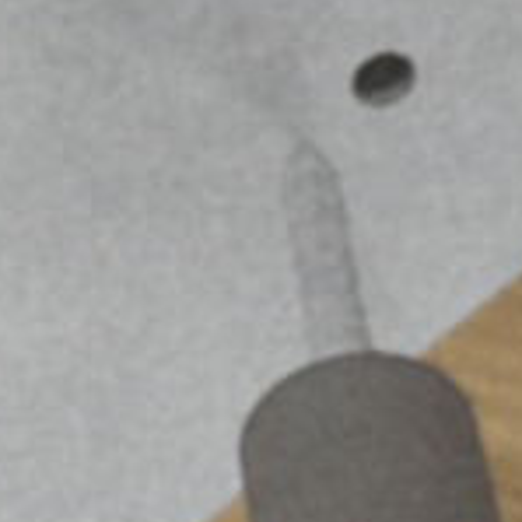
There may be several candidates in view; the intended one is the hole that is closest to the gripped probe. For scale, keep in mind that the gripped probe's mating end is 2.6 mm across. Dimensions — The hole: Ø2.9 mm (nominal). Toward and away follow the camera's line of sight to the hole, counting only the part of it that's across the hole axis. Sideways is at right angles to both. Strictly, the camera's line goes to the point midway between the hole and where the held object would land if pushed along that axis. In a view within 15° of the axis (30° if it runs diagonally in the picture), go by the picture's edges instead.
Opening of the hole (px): (383, 79)
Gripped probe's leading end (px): (300, 134)
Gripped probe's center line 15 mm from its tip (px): (336, 328)
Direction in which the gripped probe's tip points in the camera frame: [0.06, -0.68, 0.73]
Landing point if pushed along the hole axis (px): (299, 132)
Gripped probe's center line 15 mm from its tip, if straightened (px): (357, 326)

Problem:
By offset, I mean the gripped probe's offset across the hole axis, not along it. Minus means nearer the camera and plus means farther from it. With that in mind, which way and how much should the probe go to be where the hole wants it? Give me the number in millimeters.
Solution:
-1.2 mm

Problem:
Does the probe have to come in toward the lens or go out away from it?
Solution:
in

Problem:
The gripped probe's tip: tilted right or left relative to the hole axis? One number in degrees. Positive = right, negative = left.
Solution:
3

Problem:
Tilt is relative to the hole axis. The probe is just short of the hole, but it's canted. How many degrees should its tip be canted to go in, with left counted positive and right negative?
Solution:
+3°
